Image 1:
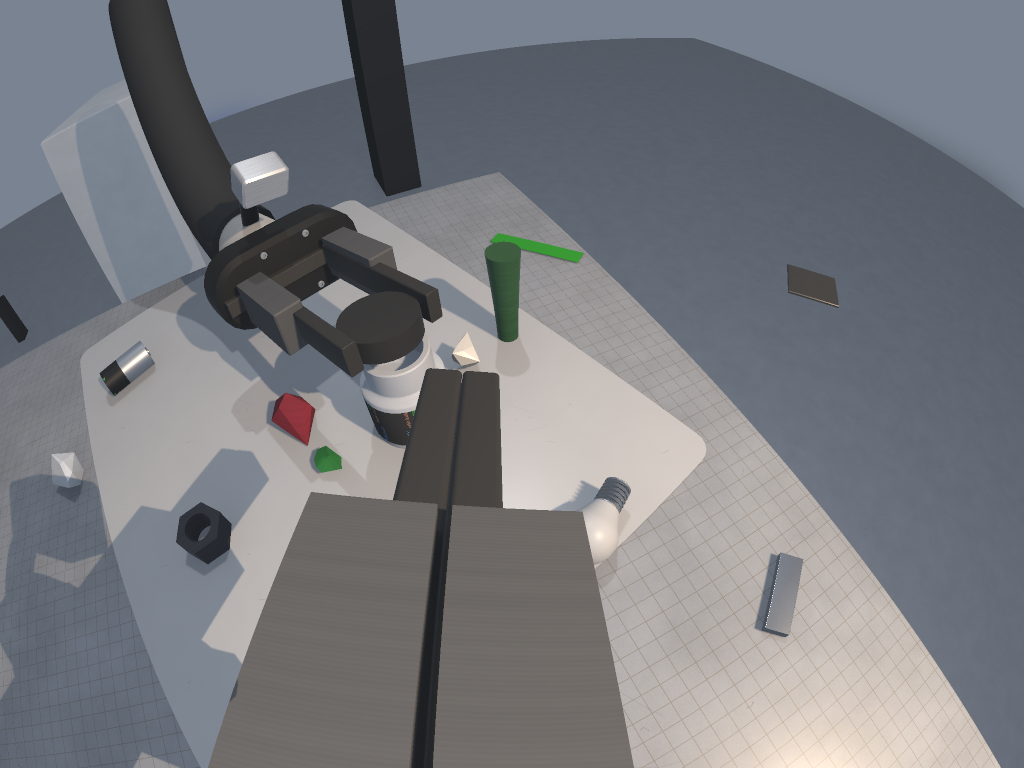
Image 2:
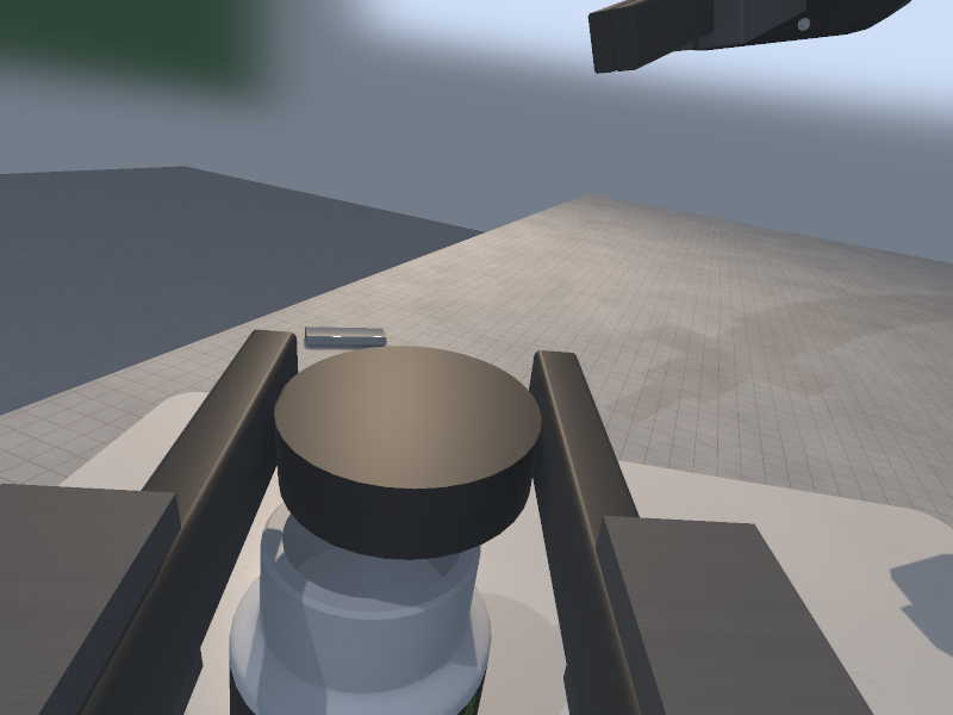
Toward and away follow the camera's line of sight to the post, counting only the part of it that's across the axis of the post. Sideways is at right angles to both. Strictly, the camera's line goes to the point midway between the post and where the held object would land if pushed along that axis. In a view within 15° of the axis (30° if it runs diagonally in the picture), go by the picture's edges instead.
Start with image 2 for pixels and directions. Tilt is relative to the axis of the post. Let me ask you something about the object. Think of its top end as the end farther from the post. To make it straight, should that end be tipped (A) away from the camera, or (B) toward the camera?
A

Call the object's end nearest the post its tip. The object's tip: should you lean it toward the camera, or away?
toward

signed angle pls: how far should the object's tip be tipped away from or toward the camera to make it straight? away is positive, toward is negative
-4°

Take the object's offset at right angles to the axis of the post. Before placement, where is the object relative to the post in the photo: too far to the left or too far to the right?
It's too far to the right.

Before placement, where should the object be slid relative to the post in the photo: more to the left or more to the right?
It should be slid more to the left.

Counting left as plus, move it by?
5 mm

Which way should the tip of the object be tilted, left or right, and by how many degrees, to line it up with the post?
Left, 3 degrees

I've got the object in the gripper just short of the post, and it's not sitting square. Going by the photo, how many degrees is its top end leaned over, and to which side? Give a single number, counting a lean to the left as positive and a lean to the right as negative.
3°

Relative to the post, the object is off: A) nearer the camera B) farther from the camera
B

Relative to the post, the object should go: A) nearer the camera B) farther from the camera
A

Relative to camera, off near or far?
Far
